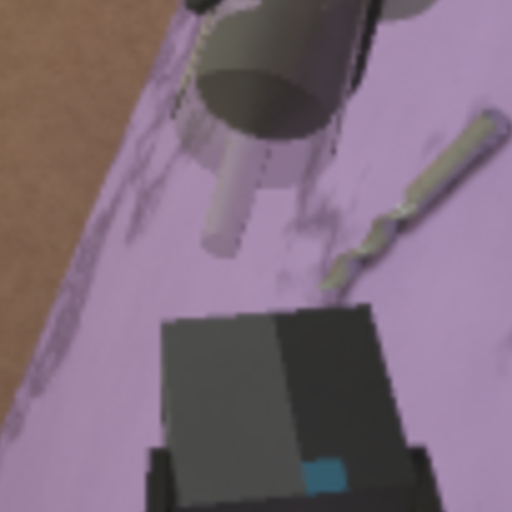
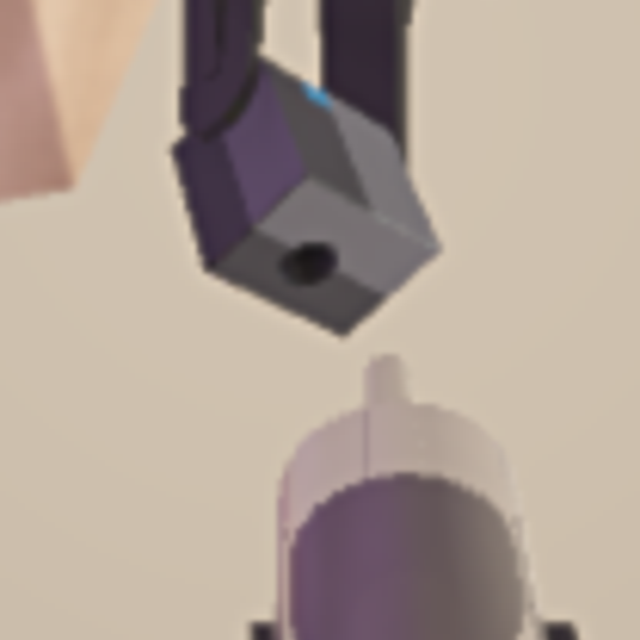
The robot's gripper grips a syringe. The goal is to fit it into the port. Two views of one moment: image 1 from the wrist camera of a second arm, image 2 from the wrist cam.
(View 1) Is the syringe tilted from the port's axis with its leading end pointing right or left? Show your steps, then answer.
Leading end at (219, 246)
50 mm back along its center line: (291, 4)
If it were straight, that would be at (180, 1)
The difference has a component of 108.3 px right
At about 6.31 px/mm, that's 108.3 / 6.31 = 17.2 mm
Its rear end leans asin(17.2 / 50) = 20° that way, so its leading end points left
So: left

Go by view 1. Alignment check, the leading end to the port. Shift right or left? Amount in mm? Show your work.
Leading end at (219, 246), port at (276, 360)
Gap along the axis ≈ 16.2 mm
Pushed straight in, it lands at (236, 354)
Its miss has a component of 38.8 px left
Scale that way ≈ 8.48 px/mm
Offset = 38.8 / 8.48 = 4.6 mm
So: right, 4.6 mm

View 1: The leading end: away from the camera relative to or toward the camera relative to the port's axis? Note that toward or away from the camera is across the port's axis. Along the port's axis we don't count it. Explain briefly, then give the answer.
View 1: leading end at (219, 246), port at (276, 360)
View 2: leading end at (387, 371), port at (308, 264)
Let g be the gap along the axis, d the offset away from view 1's camera, and s the offset to the right in view 1
s ≈ -4.6 mm
In view 1 it looks 15.1 mm out along the axis: 0.84 g - 0.55 d - 0.01 s = 15.1
In view 2 it looks 4.4 mm across the axis (right is positive): -0.91 d - 0.41 s = 4.4
Solving: g = 16.1 mm, d = -2.8 mm
So: toward
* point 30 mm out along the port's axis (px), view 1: (241, 174)
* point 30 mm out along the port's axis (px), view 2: (381, 471)
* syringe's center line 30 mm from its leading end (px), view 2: (403, 564)
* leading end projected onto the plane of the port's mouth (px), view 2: (348, 268)

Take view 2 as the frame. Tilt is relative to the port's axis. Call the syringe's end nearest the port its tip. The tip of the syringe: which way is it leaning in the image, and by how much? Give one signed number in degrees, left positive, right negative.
-10°

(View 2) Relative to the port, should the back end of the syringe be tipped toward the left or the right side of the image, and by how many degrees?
Toward the right side, 10 degrees
